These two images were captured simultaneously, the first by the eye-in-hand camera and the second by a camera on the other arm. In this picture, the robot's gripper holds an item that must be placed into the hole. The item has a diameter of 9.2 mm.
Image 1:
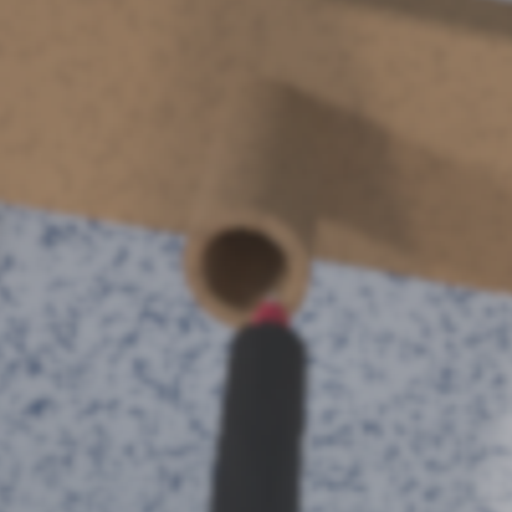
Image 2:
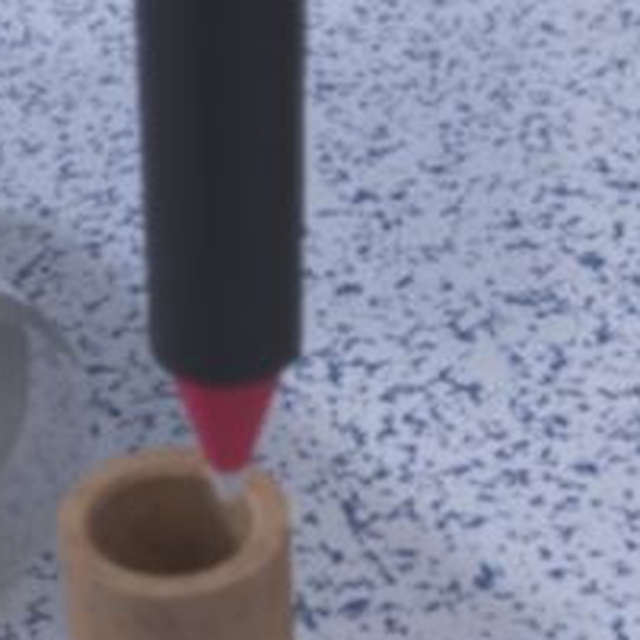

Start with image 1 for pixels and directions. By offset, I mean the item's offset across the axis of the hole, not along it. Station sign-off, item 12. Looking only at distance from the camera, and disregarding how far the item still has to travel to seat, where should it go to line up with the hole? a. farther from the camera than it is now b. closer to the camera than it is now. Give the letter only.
b

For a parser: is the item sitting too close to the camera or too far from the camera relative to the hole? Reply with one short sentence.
It is too far from the camera.

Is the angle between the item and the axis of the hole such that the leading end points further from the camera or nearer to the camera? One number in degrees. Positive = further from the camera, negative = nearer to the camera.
-3

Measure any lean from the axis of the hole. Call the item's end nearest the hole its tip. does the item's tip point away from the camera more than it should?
no
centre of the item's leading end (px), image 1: [274, 296]
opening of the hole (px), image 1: [246, 272]
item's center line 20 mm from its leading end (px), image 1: [265, 394]
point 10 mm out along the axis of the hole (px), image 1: [238, 313]
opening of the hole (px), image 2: [172, 518]
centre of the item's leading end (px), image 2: [228, 498]
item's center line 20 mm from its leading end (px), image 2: [224, 237]
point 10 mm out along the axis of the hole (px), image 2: [162, 392]
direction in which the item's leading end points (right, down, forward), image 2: [0.02, 0.74, 0.67]
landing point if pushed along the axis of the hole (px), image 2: [230, 526]
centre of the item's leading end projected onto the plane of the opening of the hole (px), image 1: [276, 287]
